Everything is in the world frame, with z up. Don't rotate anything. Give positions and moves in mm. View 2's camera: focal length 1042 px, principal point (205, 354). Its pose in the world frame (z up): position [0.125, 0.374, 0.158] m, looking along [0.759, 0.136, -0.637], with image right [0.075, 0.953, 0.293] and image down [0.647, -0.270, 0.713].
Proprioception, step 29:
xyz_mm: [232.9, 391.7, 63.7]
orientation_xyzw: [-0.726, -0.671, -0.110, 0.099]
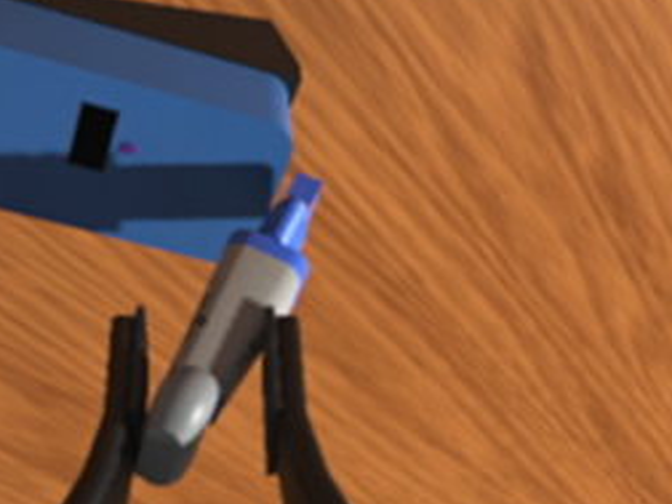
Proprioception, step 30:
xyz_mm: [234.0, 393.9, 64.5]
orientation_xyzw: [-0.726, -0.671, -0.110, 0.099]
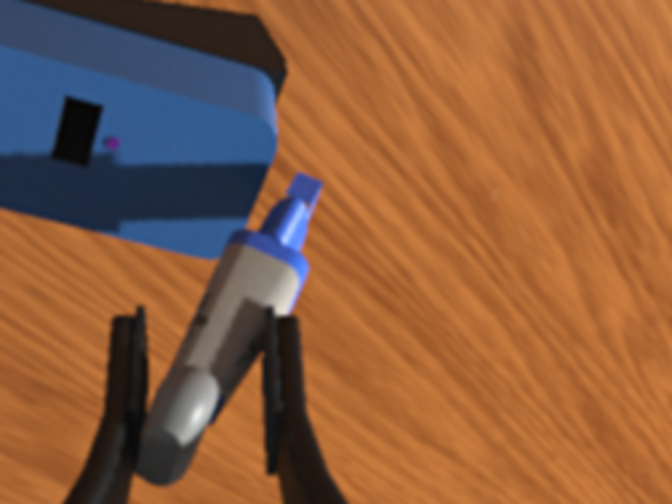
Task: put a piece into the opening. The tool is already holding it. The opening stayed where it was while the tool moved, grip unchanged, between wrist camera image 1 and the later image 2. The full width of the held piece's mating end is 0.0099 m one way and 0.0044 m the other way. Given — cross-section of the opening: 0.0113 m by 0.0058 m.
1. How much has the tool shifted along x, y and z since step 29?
[1.1, 2.2, 0.8]
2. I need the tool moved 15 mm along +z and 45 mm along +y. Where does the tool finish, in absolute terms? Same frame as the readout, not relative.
[234.0, 438.9, 79.5]
